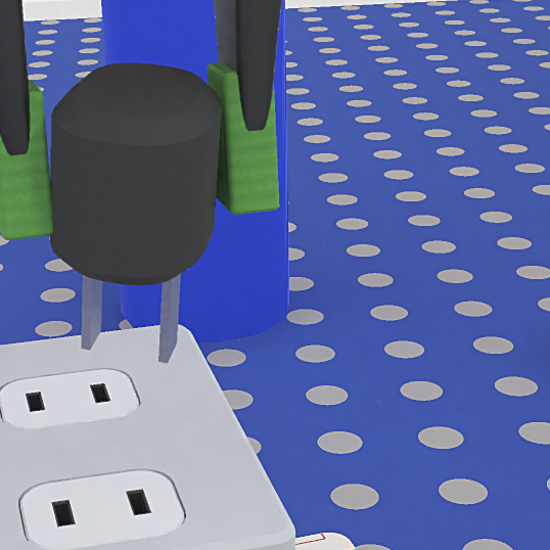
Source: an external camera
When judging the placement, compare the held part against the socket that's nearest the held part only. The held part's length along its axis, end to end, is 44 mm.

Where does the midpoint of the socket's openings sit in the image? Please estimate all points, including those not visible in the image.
(101, 507)
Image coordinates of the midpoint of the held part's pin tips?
(129, 347)
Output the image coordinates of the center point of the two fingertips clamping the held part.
(137, 215)
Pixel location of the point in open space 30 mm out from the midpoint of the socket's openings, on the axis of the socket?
(90, 344)
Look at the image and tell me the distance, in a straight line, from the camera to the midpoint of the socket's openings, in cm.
24.1 cm
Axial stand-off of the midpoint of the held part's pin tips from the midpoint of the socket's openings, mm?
28.8 mm
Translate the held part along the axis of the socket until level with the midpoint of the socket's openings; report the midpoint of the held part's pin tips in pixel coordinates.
(138, 504)
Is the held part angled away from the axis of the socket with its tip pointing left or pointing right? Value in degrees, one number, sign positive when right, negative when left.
-5
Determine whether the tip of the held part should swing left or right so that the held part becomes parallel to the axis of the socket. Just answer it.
Right
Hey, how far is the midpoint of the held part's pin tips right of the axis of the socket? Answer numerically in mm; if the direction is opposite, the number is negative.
6.2
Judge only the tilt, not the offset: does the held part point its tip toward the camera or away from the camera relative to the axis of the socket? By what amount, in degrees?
Away, 6 degrees
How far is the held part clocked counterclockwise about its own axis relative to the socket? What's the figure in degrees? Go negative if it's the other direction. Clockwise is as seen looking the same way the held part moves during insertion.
-25
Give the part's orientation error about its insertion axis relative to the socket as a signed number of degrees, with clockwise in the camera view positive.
25°
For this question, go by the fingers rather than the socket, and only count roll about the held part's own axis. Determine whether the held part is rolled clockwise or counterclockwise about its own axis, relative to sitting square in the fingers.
Clockwise
